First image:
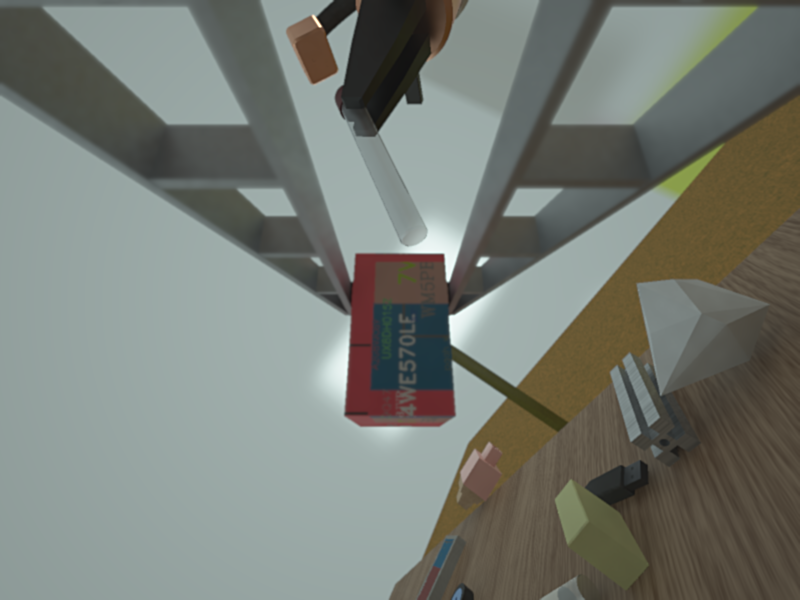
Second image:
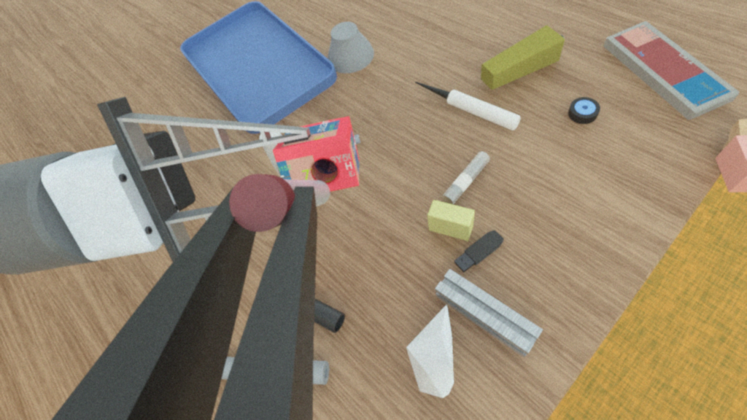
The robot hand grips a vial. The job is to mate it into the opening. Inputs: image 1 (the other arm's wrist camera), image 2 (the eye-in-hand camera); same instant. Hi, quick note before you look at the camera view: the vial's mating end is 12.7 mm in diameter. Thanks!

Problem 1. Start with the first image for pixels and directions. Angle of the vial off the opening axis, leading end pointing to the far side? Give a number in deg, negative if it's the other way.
-1
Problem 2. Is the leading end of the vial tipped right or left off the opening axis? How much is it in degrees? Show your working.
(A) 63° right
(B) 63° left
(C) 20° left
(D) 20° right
Leading end at [414, 237]
50 mm back along its center line: [378, 160]
If it were straight, that would be at [412, 153]
The difference has a component of 35.0 px left
At about 2.03 px/mm, that's 35.0 / 2.03 = 17.2 mm
Its tail end leans asin(17.2 / 50) = 20° that way, so its leading end points right
=> D
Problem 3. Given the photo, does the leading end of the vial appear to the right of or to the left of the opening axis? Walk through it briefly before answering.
Leading end at [414, 237], opening at [407, 285]
Gap along the axis ≈ 21.8 mm
Pushed straight in, it lands at [415, 282]
Its miss has a component of 8.8 px right
Scale that way ≈ 2.49 px/mm
Offset = 8.8 / 2.49 = 3.5 mm
=> Right
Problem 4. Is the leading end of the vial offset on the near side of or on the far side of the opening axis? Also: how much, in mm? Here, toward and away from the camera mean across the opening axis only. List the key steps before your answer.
The first image: leading end at [414, 237], opening at [407, 285]
The second image: leading end at [318, 192], opening at [324, 172]
Let g be the gap along the axis, d the offset away from the first image's camera, and s the offset to the right in the first image
s ≈ 3.5 mm
In the first image it looks 20.4 mm out along the axis: 0.89 g - 0.46 d + 0.01 s = 20.4
In the second image it looks -0.4 mm across the axis (right is positive): 0.9 d + 0.44 s = -0.4
Solving: g = 21.8 mm, d = -2.2 mm
=> 2.2 mm to the near side
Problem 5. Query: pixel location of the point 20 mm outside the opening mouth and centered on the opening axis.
[406, 244]
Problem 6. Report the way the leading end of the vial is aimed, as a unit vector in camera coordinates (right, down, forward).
[0.34, 0.84, -0.42]
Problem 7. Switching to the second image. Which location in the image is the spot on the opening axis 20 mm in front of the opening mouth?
[320, 184]
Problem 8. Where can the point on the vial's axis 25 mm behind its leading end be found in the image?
[309, 194]
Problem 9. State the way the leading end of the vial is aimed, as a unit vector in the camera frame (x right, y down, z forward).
[0.01, -0.07, 1.00]
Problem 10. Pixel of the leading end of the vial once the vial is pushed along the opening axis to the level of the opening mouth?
[321, 178]
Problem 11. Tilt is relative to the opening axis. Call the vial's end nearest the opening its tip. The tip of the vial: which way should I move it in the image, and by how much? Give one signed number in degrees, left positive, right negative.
8°
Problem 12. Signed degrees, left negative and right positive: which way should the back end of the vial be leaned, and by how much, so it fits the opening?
+8°
